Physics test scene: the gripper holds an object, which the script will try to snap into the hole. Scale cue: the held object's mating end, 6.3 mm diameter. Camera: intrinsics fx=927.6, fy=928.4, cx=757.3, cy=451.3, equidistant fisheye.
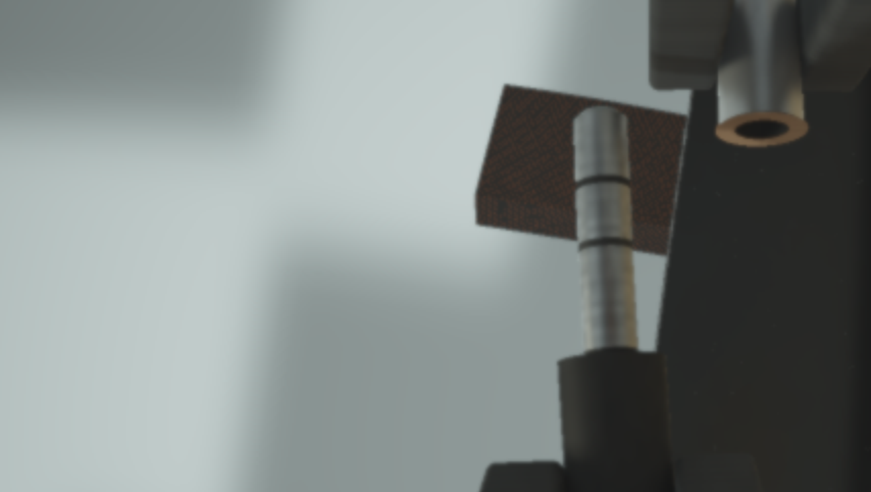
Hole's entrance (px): (761, 129)
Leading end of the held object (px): (600, 113)
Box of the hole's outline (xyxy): [734, 119, 789, 139]
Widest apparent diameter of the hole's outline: 55 px
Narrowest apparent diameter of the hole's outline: 20 px
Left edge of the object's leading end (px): (582, 115)
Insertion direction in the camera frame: [-0.04, -1.00, 0.03]
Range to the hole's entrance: 12.3 cm
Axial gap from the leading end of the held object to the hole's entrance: 0.7 mm
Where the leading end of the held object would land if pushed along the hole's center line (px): (600, 108)
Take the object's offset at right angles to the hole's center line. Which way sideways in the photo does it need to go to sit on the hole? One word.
right
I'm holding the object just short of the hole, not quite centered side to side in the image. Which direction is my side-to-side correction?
Rightward.
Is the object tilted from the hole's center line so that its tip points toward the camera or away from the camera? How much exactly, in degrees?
0.0°
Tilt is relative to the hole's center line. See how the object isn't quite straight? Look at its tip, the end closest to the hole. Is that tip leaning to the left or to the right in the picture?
Left
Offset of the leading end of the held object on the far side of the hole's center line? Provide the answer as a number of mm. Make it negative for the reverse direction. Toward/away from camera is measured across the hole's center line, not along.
-8.9
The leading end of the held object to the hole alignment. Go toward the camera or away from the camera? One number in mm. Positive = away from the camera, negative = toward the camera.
+8.9
